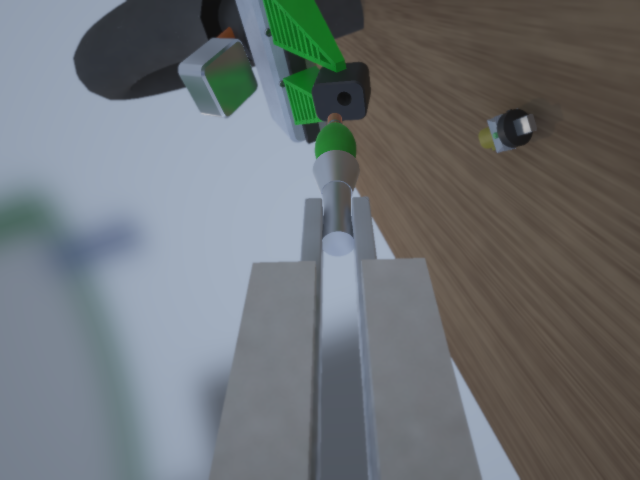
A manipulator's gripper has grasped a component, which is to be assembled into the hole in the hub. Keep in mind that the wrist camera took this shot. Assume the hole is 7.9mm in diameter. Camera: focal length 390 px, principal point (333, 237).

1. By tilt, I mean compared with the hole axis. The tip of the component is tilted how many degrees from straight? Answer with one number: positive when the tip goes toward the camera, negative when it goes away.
-9°

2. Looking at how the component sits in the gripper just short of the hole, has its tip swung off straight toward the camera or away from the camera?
Its tip has swung 9° away from the camera.

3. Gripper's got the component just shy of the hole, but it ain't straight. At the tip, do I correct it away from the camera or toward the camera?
Toward

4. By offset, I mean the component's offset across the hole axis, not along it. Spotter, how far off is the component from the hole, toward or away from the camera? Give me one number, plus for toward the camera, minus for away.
+2.6 mm

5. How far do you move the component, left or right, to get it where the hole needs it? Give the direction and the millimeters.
1.7 mm right

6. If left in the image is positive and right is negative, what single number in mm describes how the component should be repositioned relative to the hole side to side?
-1.7 mm

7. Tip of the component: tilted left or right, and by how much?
Left by 8°
